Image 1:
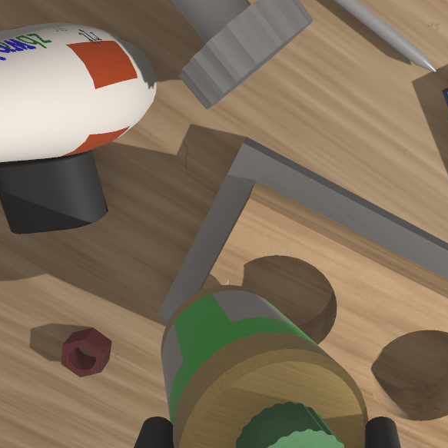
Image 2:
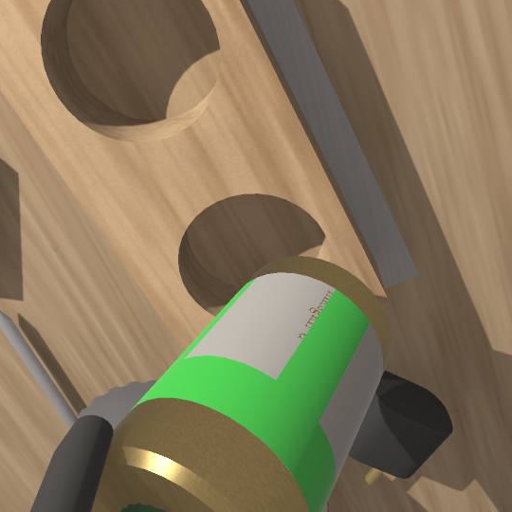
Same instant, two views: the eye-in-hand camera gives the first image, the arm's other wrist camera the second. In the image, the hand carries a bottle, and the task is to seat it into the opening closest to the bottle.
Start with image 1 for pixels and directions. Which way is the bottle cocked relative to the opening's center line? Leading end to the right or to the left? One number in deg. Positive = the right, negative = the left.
-16

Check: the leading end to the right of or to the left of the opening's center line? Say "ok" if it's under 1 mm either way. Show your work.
Leading end at (223, 343), opening at (278, 308)
Gap along the axis ≈ 17.9 mm
Pushed straight in, it lands at (230, 316)
Its miss has a component of 45.4 px to the left
Scale that way ≈ 2.56 px/mm
Offset = 45.4 / 2.56 = 17.7 mm
=> left

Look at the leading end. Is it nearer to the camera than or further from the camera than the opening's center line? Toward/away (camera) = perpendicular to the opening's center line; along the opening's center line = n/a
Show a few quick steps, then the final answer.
Image 1: leading end at (223, 343), opening at (278, 308)
Image 2: leading end at (316, 321), opening at (254, 263)
Let g be the gap along the axis, d the offset away from image 1's camera, and s the offset to the right in image 1
s ≈ -17.7 mm
In image 1 it looks 14.0 mm out along the axis: 0.52 g + 0.85 d + 0.08 s = 14.0
In image 2 it looks 15.2 mm out along the axis: 0.5 g - 0.62 d - 0.6 s = 15.2
Solving: g = 18.0 mm, d = 7.1 mm
=> further

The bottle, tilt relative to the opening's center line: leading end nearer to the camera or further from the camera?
further

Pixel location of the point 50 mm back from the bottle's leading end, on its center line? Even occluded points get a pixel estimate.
(256, 403)

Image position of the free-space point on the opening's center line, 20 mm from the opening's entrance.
(275, 338)

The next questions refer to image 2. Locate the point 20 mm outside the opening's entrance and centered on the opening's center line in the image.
(252, 301)

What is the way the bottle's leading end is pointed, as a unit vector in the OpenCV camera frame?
[0.45, -0.43, 0.78]

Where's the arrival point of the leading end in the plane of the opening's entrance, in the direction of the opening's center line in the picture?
(312, 286)

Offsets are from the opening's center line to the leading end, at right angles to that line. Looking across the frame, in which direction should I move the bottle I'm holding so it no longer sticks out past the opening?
To the left.

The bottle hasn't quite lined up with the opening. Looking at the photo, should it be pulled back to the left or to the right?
It should be pulled back to the left.
